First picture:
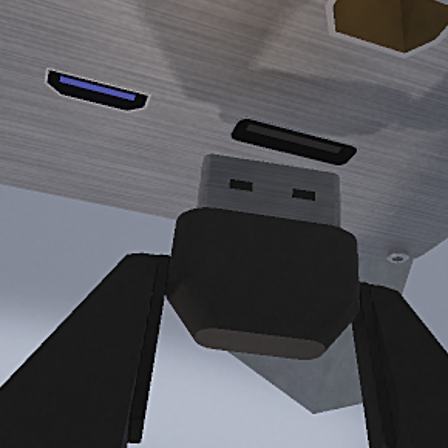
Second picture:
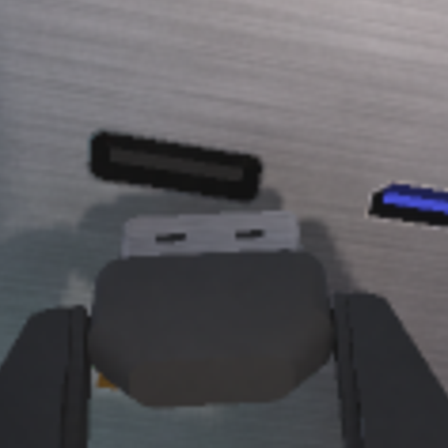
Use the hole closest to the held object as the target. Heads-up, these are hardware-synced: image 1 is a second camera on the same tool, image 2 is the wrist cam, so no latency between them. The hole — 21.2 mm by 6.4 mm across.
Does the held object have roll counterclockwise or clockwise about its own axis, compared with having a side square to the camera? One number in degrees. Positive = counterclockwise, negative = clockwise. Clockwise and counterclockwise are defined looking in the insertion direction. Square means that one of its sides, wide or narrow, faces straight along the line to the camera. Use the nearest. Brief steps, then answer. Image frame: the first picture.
Across its leading end, its midline runs from (202, 164) to (336, 185)
Square to the camera, that would run from (202, 170) to (338, 178)
So it's rolled about 8° clockwise
Answer: -8
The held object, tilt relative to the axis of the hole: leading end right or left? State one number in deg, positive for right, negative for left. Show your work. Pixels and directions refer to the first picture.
Leading end at (270, 174)
20 mm back along its center line: (263, 289)
If it were straight, that would be at (265, 297)
The difference has a component of 2.3 px left
At about 7.3 px/mm, that's 2.3 / 7.3 = 0.3 mm
Its tail end leans asin(0.3 / 20) = 1° that way, so its leading end points right
Answer: 1
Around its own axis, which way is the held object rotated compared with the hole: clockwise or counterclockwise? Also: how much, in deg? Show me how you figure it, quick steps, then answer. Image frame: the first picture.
Across its leading end, its midline runs from (202, 164) to (336, 185)
Matched to the hole, that would run from (205, 155) to (332, 192)
So it's rolled about 11° counterclockwise
Answer: Counterclockwise, 11°
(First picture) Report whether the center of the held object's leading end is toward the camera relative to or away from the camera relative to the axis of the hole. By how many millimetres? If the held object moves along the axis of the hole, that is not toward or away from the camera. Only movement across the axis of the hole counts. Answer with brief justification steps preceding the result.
The first picture: leading end at (270, 174), hole at (294, 143)
The second picture: leading end at (212, 234), hole at (176, 167)
Let g be the gap along the axis, d the offset away from the first picture's camera, and s the offset to the right in the first picture
s ≈ -3.7 mm
In the first picture it looks 4.8 mm out along the axis: 0.82 g + 0.57 d + 0.01 s = 4.8
In the second picture it looks 6.9 mm out along the axis: 0.39 g - 0.83 d + 0.4 s = 6.9
Solving: g = 9.7 mm, d = -5.5 mm
Answer: Toward, 5.5 mm
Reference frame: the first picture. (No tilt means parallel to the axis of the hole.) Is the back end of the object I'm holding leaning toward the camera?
Yes.
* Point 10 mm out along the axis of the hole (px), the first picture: (293, 195)
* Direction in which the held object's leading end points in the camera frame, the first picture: [0.05, -0.83, 0.56]
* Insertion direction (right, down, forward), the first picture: [0.04, -0.89, 0.46]
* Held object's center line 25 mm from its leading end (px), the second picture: (212, 363)
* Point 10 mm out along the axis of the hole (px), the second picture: (169, 199)
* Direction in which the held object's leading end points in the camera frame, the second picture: [-0.09, -0.65, 0.76]
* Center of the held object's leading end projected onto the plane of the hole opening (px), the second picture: (216, 201)
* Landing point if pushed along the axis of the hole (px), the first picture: (272, 122)
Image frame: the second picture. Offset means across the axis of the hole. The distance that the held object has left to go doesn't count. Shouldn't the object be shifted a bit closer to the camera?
Yes
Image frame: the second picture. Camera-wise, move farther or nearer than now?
Nearer
